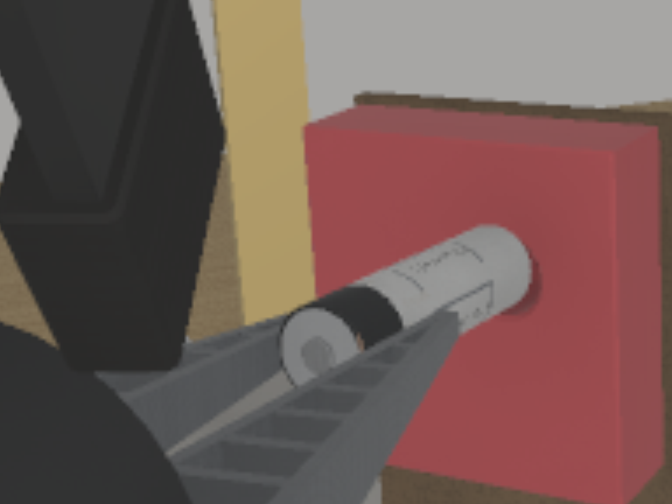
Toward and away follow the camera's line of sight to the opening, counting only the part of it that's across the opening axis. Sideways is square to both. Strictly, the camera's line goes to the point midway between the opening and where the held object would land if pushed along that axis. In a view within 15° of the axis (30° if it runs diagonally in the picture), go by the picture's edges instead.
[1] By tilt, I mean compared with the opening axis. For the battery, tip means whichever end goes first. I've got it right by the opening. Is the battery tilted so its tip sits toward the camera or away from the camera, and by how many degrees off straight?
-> Tip away from the camera, 2°

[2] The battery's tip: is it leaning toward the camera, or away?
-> away

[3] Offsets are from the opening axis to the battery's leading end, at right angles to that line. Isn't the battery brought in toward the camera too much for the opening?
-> Yes

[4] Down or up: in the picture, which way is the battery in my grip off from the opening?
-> up

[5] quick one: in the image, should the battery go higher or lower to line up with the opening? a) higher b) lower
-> b

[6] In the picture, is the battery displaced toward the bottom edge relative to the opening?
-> No

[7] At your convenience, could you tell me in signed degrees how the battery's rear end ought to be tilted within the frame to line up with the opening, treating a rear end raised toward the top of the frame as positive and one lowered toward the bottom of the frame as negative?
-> -3°

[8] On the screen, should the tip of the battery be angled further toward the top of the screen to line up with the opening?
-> Yes
